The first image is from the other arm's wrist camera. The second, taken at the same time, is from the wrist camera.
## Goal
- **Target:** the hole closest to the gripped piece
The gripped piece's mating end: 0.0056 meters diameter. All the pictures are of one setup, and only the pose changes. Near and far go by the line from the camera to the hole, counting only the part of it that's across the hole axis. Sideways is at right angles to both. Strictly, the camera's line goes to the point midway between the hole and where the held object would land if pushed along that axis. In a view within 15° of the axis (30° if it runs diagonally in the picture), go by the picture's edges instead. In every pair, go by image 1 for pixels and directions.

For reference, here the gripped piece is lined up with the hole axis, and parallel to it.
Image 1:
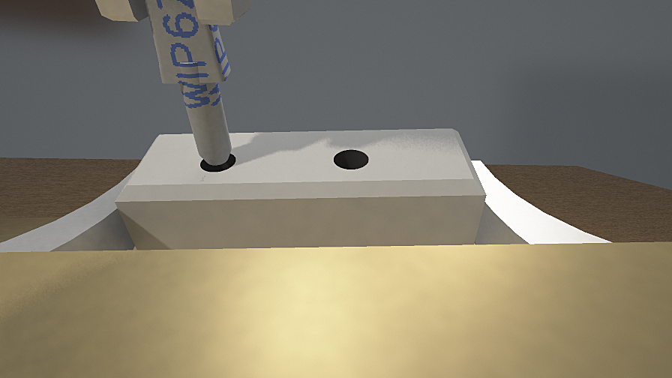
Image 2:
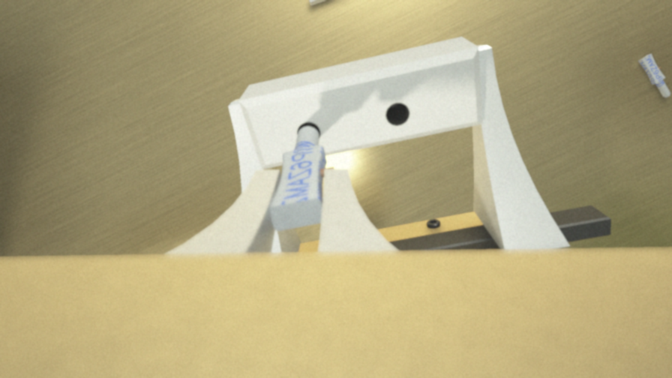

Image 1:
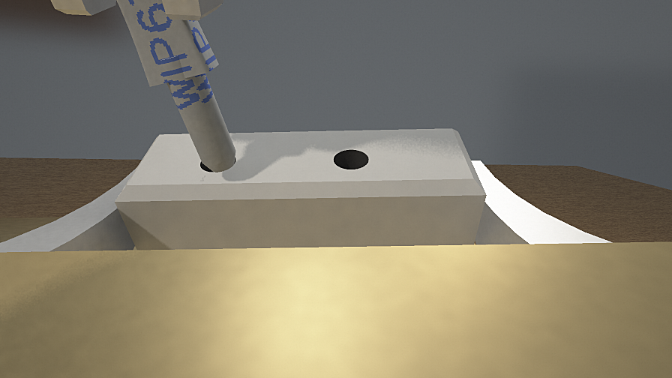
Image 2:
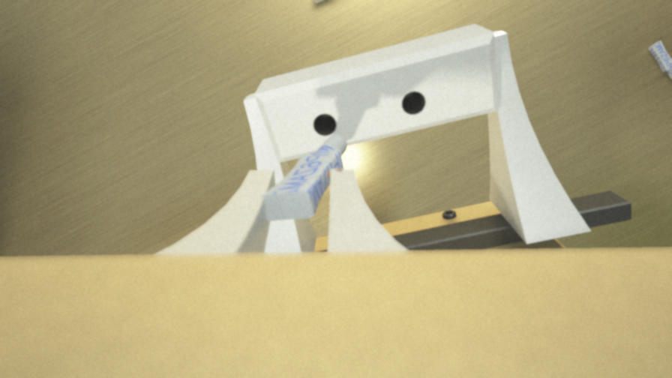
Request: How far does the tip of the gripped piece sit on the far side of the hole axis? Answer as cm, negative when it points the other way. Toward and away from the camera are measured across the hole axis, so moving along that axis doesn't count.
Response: -0.53
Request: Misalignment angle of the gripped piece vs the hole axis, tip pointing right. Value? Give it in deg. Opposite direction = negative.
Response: 9
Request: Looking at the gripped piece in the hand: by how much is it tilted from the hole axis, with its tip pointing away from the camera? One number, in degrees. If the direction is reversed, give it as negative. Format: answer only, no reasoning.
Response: -12
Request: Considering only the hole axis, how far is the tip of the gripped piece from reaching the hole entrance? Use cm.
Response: 0.23 cm

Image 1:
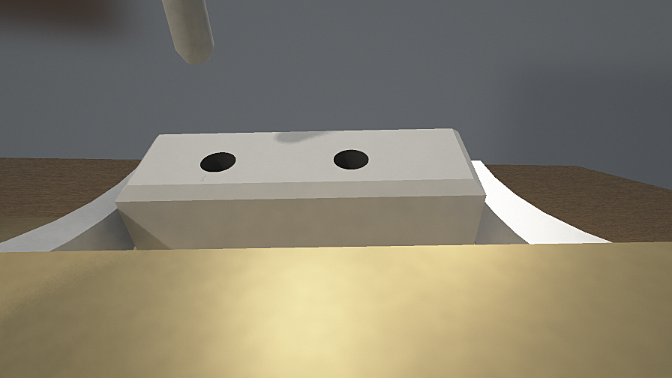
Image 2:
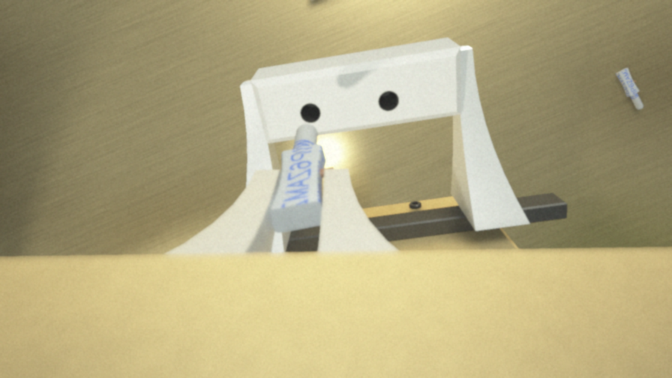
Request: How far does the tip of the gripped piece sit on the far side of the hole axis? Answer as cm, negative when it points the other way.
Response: 0.11
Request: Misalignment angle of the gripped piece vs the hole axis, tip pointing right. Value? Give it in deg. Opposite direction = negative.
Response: 0
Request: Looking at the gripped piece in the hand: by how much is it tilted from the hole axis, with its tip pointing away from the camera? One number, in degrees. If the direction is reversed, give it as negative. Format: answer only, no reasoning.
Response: 2
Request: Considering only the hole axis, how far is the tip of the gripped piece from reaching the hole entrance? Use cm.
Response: 1.77 cm

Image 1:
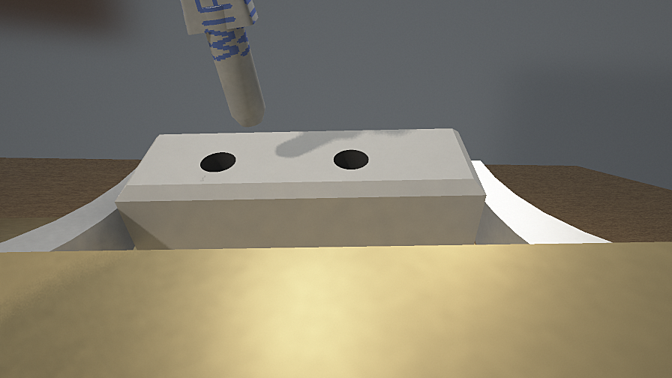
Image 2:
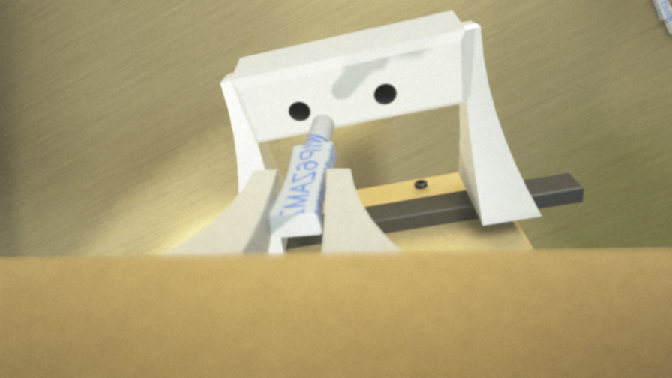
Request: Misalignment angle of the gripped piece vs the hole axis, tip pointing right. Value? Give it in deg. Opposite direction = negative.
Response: 6
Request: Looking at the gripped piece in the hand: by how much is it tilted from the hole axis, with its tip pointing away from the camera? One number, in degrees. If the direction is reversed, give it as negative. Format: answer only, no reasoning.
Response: -5
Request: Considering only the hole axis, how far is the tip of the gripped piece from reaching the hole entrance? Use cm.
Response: 0.77 cm

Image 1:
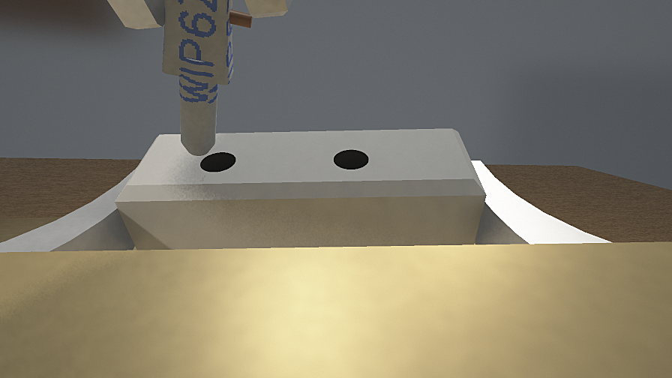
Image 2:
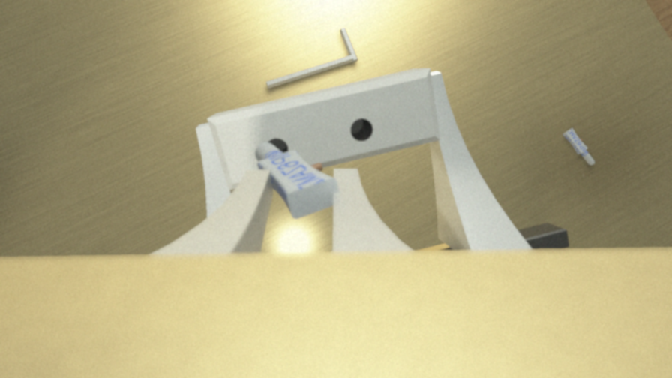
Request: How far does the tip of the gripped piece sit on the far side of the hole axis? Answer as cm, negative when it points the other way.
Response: 0.18
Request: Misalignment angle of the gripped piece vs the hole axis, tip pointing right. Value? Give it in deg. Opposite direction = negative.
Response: -12
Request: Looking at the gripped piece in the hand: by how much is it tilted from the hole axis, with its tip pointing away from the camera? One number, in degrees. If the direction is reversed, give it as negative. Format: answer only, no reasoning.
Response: 11
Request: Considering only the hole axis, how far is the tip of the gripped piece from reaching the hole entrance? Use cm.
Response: 0.23 cm

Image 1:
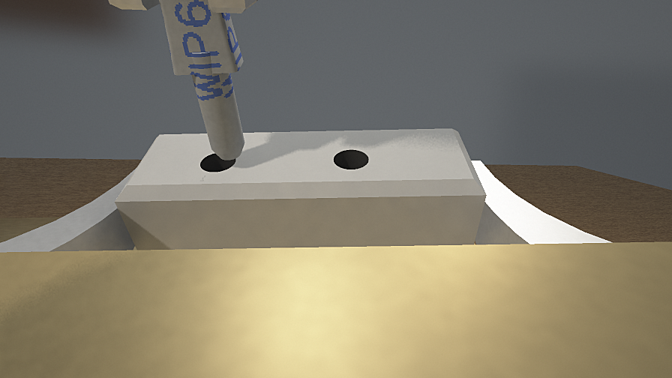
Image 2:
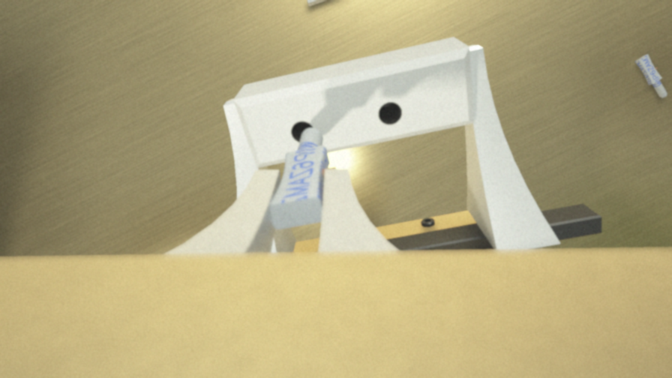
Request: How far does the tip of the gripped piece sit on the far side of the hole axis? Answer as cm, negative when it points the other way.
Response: -0.15
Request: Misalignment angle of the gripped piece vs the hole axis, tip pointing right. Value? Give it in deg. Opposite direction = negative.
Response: 1
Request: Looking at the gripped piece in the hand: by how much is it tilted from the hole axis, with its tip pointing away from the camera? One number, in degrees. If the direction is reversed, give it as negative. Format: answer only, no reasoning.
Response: -2
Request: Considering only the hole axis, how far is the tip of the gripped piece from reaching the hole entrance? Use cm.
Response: 0.20 cm
